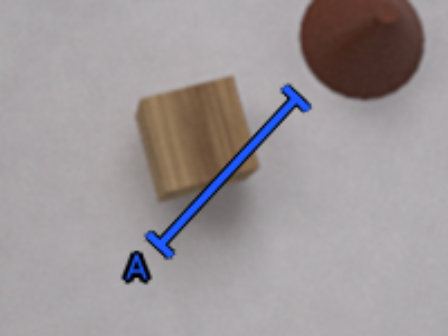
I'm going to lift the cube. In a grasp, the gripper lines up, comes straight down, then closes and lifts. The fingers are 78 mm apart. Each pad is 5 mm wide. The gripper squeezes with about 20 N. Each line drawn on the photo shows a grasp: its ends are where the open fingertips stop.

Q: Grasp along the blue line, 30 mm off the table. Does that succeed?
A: No
